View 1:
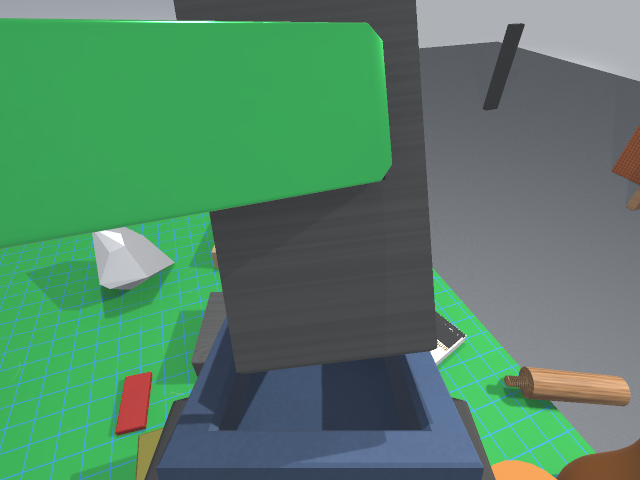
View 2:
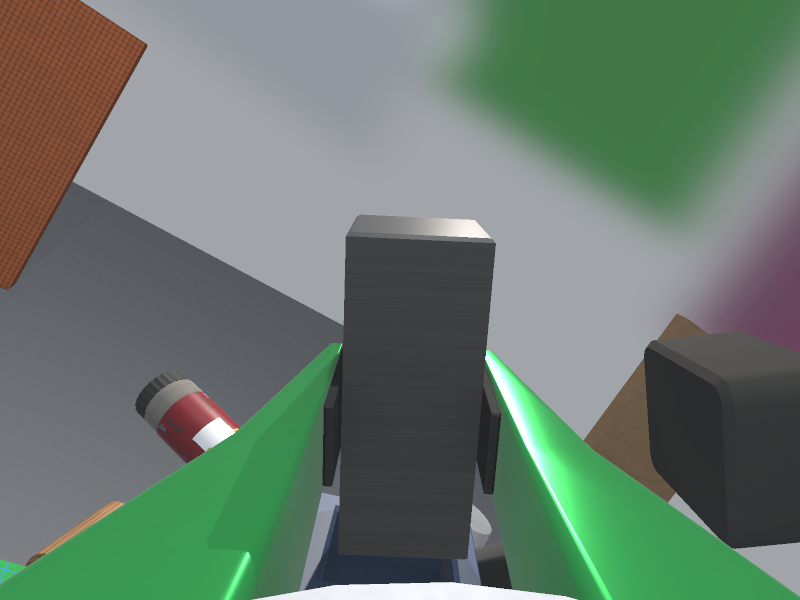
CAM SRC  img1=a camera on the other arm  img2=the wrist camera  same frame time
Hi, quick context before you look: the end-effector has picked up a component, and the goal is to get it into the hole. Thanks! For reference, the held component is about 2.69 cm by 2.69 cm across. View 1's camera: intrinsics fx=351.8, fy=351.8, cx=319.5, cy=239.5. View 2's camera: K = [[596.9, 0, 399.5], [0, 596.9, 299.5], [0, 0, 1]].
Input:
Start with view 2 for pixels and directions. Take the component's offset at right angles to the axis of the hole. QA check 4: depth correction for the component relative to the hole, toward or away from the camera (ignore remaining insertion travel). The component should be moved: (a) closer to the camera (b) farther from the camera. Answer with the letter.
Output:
a
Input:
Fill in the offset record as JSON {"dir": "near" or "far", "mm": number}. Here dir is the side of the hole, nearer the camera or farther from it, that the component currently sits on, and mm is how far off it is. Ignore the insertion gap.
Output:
{"dir": "far", "mm": 2.0}
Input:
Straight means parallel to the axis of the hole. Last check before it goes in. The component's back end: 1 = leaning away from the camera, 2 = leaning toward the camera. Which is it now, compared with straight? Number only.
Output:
2
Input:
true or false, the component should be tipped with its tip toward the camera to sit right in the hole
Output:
true
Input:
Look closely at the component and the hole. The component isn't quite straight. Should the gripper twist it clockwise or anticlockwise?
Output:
clockwise
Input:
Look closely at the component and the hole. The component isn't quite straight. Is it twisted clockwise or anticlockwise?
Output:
anticlockwise
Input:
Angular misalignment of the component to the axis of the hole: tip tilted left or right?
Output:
right
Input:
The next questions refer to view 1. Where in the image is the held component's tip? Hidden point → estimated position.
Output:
(331, 324)
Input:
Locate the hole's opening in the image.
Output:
(320, 357)
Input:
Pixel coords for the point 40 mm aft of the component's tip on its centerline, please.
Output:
(302, 76)
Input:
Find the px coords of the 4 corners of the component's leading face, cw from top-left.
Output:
(266, 306), (388, 292), (430, 351), (243, 373)
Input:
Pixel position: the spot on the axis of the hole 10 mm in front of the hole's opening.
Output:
(320, 309)
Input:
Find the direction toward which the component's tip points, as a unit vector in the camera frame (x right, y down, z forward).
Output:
[0.11, 0.98, 0.17]
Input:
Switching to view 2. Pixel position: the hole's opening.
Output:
(392, 552)
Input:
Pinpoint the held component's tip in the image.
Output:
(402, 519)
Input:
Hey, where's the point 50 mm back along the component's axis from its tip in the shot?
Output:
(414, 310)
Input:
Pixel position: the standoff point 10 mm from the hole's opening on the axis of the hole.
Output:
(402, 512)
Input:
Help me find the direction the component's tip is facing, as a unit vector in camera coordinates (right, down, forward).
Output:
[-0.05, 0.96, 0.26]
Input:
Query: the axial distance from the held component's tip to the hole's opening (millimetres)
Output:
7.4 mm
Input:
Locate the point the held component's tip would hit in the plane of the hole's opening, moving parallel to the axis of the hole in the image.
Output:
(395, 548)
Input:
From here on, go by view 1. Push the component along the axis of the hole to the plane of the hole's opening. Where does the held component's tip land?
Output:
(331, 360)
